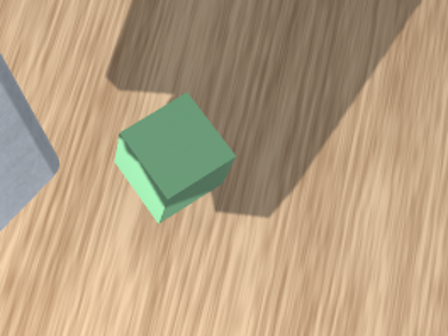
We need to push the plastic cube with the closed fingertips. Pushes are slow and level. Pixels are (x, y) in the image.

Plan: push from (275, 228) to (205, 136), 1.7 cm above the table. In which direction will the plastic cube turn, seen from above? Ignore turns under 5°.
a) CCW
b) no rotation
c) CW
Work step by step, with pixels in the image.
In the image, it goes mostly up.
The center of mass is at (172, 159). Projected to the push's height, it's at (174, 154).
The push's line passes right of the center of mass.
Pushing up, right of the center of mass, turns it counterclockwise.
Answer: a
